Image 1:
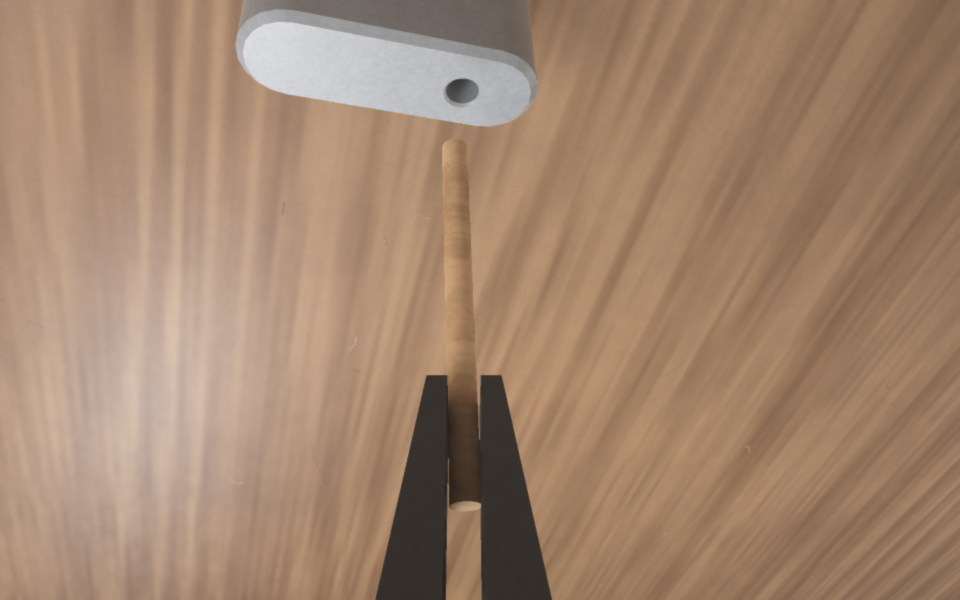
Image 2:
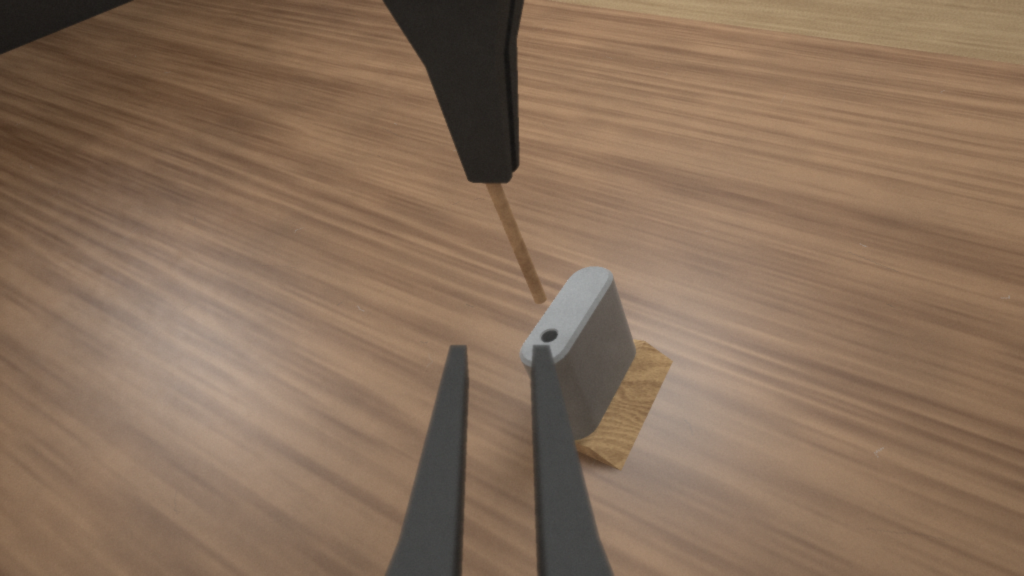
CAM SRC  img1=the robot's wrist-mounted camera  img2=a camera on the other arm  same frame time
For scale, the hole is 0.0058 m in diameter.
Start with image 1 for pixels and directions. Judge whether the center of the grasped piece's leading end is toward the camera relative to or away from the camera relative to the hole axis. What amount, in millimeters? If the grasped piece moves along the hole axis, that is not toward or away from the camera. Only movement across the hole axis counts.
toward, 1.4 mm
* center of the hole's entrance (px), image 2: (548,335)
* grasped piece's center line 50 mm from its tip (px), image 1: (463,434)
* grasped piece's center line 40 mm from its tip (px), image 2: (496,193)
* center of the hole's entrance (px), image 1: (462,93)
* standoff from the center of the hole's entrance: 14.0 mm
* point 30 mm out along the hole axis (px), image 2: (518,264)
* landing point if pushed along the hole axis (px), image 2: (553,331)
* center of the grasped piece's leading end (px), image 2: (540,299)
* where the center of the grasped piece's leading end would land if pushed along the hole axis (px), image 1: (452,87)
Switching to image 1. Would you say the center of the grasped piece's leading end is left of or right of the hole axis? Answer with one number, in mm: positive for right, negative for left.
-1.7
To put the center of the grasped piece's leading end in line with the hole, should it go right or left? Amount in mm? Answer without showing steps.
right, 1.7 mm
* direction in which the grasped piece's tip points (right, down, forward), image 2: [0.34, 0.76, 0.55]
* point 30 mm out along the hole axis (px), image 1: (468,230)
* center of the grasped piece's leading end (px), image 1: (454,147)
